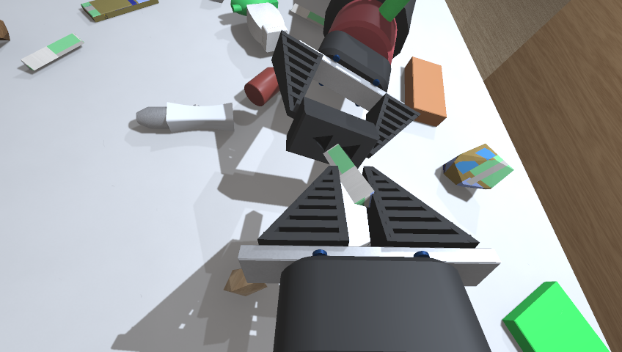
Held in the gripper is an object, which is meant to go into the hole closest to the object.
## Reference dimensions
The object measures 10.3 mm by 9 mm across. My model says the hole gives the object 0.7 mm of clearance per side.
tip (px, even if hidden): (332, 151)
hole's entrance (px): (323, 141)
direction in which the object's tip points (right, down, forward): [-0.27, -0.56, 0.78]
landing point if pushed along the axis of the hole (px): (330, 142)
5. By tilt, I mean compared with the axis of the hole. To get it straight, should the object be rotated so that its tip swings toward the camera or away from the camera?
Toward the camera
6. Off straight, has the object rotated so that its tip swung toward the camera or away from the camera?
Away from the camera
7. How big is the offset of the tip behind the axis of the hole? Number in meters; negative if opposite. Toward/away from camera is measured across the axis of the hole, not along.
0.0015
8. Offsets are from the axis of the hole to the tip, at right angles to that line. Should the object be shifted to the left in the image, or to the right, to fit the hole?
It should be shifted to the left.
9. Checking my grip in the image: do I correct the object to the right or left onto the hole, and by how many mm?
Left, 4.3 mm
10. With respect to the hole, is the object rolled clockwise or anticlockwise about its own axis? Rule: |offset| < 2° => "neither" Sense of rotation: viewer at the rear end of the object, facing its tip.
anticlockwise
